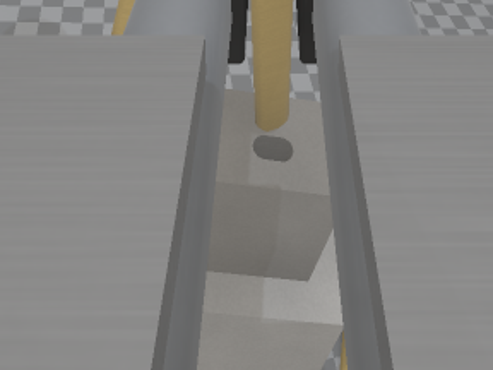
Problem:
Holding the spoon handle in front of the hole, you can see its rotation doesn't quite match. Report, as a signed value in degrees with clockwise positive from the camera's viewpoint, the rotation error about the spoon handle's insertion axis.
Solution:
-18 degrees
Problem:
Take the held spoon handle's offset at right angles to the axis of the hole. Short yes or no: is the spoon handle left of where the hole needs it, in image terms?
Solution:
Yes
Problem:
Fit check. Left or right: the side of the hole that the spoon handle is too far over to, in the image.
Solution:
Left
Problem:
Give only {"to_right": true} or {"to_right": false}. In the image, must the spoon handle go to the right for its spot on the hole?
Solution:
{"to_right": true}
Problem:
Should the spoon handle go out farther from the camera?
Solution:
No
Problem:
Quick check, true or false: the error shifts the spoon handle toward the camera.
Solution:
False
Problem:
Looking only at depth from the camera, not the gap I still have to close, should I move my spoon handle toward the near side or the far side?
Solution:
Toward the near side.
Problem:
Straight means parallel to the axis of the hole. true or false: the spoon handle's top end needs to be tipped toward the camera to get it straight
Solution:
false
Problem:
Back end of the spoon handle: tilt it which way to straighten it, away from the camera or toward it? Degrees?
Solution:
Away from the camera, 17°
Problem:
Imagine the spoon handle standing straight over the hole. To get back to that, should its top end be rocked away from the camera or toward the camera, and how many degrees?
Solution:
Away from the camera, 17 degrees.
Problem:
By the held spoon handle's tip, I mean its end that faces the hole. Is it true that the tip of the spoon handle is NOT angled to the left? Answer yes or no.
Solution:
yes
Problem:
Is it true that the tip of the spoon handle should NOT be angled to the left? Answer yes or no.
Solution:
no
